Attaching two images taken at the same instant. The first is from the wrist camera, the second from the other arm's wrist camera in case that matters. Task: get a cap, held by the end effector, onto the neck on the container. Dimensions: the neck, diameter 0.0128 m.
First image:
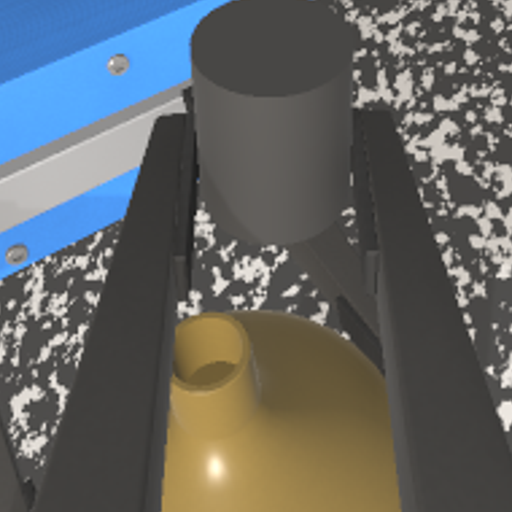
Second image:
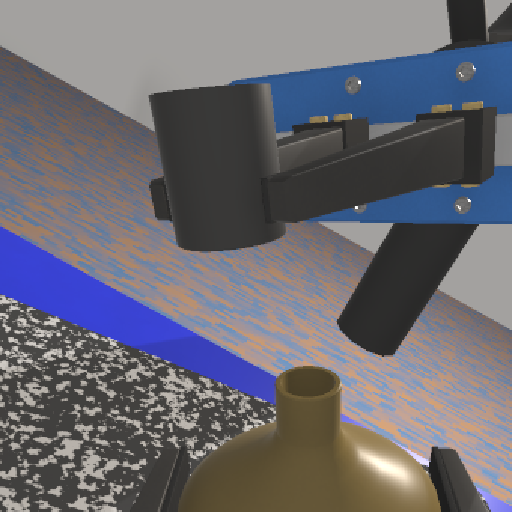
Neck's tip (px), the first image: [205, 350]
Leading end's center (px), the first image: [275, 186]
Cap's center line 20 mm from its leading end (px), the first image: [272, 64]
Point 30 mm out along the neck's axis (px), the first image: [167, 198]
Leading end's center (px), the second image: [232, 238]
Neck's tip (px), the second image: [308, 381]
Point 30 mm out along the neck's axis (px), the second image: [306, 225]
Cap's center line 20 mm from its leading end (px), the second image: [213, 113]
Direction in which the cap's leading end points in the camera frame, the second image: [0.09, 0.92, 0.39]
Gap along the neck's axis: 27.0 mm
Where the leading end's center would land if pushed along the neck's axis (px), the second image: [242, 372]
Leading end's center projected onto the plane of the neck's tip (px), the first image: [297, 321]

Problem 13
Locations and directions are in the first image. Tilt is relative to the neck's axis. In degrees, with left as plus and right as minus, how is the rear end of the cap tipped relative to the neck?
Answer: -6°

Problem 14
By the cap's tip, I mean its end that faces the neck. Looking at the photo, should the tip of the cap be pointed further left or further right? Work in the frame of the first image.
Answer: It should be pointed further right.

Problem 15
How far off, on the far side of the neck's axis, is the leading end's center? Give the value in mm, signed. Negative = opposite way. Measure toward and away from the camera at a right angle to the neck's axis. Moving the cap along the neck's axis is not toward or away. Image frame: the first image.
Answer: 0.6

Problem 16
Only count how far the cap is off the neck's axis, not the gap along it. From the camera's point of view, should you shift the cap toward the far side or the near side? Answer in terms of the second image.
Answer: The near side

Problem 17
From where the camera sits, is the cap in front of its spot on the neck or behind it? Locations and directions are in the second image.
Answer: behind
